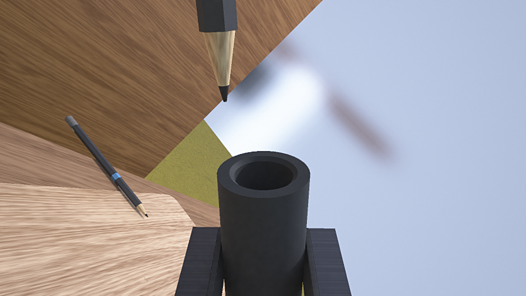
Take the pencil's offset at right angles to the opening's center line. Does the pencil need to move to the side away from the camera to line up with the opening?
No

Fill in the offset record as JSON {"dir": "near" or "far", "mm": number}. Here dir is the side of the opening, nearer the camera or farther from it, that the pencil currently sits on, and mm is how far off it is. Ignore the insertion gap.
{"dir": "far", "mm": 12.9}

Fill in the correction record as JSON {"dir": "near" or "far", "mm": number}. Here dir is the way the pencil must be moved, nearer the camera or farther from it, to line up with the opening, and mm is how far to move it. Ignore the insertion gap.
{"dir": "near", "mm": 12.9}

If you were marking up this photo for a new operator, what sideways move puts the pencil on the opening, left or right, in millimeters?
Right, 7.5 mm

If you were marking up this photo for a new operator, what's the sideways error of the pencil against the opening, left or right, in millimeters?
Left, 7.5 mm

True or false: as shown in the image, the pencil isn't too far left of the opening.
False

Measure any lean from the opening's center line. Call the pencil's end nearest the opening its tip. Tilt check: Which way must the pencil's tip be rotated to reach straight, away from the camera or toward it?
The tip must be rotated 2° away from the camera.

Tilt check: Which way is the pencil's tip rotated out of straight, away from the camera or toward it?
The tip is rotated 2° toward the camera.

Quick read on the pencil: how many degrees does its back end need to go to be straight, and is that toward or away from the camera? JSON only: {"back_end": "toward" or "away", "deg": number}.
{"back_end": "toward", "deg": 2}

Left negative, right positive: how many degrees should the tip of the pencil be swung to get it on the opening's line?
-2°
